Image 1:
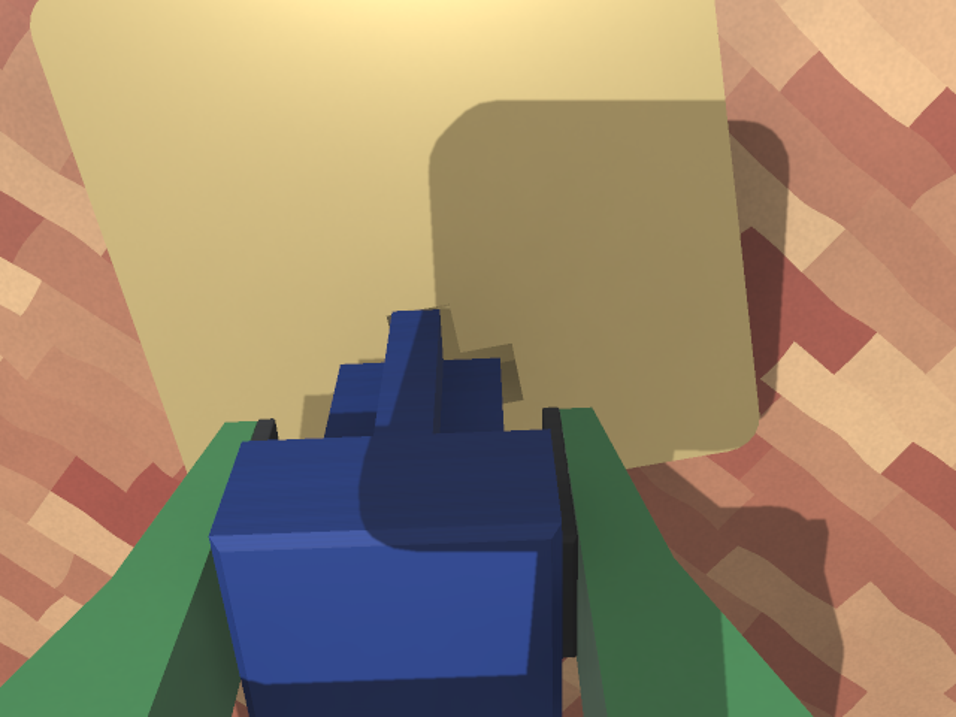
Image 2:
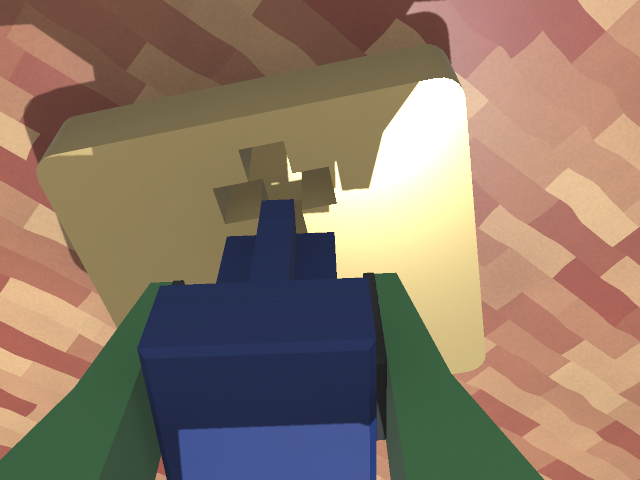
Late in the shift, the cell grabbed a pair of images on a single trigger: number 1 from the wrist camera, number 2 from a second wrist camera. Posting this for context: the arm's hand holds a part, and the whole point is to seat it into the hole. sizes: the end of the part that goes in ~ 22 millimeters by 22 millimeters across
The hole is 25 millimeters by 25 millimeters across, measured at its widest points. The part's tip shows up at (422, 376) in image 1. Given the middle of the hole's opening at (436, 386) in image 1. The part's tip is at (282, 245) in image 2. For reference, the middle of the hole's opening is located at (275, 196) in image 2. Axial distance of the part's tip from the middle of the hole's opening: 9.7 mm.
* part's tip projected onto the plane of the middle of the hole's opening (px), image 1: (426, 351)
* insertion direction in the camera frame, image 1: [0.01, -0.38, 0.92]
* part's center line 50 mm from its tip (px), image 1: (400, 641)

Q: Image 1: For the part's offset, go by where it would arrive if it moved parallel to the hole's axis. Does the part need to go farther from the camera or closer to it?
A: Farther from the camera, by 6 mm.

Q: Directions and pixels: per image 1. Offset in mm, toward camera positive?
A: 6 mm

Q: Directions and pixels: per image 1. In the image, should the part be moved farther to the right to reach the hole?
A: Yes
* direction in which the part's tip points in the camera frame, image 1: [-0.01, -0.49, 0.87]
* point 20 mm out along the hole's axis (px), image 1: (428, 448)
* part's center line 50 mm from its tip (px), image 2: (267, 420)

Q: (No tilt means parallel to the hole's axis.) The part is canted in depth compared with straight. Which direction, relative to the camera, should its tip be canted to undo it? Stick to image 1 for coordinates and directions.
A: Away from the camera

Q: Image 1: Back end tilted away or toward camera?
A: away
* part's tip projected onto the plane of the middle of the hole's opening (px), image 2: (282, 218)
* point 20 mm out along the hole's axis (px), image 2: (272, 253)

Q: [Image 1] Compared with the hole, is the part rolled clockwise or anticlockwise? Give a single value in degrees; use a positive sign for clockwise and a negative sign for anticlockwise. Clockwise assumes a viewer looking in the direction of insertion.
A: 9.1

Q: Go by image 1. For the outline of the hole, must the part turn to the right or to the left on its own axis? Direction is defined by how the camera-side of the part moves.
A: left
